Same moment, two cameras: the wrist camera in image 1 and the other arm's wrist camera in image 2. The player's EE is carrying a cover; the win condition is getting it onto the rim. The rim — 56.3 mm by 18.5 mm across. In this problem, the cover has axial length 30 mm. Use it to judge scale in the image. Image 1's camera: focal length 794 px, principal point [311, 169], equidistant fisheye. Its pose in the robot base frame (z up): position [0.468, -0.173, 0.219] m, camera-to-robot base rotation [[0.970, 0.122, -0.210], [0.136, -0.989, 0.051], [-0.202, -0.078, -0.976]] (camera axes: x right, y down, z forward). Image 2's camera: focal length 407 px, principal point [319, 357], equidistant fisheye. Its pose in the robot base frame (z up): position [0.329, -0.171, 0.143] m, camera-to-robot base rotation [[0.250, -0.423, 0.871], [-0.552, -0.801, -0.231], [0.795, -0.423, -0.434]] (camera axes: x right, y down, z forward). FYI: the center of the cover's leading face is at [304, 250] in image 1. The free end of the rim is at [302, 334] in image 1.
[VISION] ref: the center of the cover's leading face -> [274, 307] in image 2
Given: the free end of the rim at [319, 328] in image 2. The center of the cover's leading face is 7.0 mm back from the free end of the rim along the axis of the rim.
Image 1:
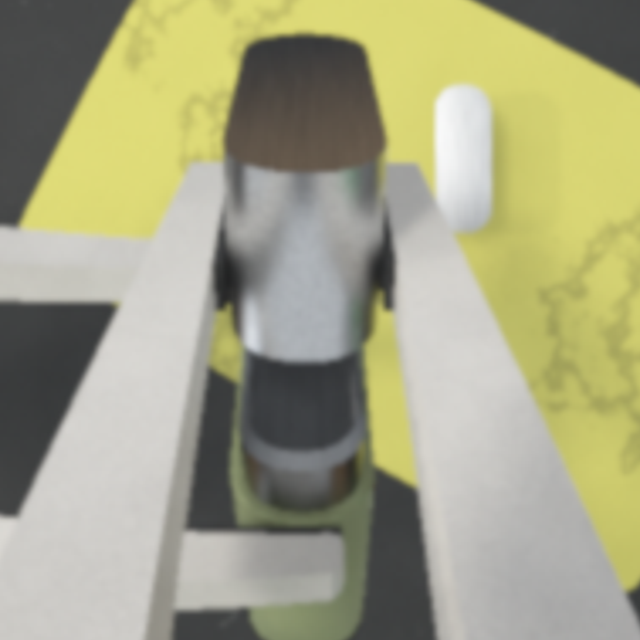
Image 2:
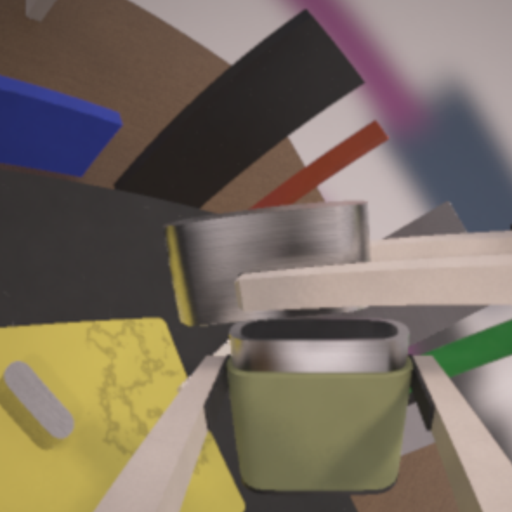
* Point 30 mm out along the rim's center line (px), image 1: [300, 178]
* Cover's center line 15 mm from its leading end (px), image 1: [304, 172]
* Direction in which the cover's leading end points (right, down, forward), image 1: [-0.01, 0.90, 0.44]
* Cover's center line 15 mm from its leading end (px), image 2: [268, 259]
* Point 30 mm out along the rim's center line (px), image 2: [319, 232]
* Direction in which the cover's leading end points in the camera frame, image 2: [0.08, 0.90, 0.43]
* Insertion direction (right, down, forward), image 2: [0.00, 0.90, 0.44]
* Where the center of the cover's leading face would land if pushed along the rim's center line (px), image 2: [275, 328]
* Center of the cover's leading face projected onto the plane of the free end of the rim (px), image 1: [304, 281]
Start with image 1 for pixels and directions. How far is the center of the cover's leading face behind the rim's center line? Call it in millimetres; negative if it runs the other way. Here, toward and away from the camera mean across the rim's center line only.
13.7
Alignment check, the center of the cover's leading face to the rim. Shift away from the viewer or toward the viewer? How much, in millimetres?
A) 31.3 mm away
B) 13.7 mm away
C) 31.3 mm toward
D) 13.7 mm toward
D
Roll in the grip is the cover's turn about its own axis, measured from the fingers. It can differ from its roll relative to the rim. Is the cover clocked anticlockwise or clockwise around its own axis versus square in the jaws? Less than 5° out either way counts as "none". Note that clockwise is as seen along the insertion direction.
none
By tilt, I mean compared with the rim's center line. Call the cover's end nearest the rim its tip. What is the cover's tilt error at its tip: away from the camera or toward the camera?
The tip is off by 5° toward the camera.
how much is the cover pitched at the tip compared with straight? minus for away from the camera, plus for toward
+5°
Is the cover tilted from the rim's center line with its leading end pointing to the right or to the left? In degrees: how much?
Left, 1°
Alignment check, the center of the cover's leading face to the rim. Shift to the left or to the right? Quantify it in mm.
Left, 0.6 mm
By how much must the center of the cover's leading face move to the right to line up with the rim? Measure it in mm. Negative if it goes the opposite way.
-0.6
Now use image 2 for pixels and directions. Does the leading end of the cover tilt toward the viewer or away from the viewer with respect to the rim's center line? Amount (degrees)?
Toward, 1°
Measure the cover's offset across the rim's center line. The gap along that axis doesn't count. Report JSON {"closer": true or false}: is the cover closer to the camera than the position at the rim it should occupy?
{"closer": false}
